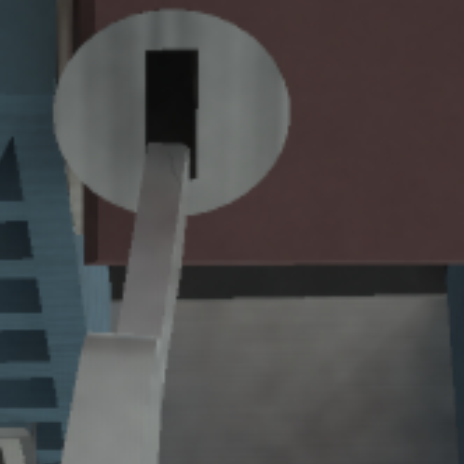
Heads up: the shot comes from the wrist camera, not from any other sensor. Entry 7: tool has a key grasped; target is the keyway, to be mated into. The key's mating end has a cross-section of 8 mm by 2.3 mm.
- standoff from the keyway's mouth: 0.3 mm
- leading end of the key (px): (169, 174)
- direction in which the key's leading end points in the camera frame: [0.08, -0.52, 0.85]
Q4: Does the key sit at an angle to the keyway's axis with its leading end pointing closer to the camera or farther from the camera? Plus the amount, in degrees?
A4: 1° closer
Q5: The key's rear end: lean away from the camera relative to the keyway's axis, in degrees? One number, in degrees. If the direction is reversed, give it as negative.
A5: +1
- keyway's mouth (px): (171, 115)
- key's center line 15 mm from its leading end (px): (148, 319)
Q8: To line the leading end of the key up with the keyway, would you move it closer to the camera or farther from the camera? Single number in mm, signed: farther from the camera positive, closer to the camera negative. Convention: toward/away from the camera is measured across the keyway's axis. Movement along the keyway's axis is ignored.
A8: -3.9
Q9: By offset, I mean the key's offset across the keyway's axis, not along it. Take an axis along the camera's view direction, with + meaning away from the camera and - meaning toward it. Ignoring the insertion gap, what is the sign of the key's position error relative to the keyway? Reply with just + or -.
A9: +
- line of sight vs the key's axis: 32°
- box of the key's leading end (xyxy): [150, 156, 189, 193]
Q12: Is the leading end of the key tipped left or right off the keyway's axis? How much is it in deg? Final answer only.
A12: 5° right
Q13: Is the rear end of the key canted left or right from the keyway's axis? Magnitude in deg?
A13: 5° left
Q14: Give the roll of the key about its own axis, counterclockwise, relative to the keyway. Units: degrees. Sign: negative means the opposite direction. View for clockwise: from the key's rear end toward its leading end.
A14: -1
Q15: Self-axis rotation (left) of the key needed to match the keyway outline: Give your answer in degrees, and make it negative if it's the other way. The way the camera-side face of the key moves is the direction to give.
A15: +1
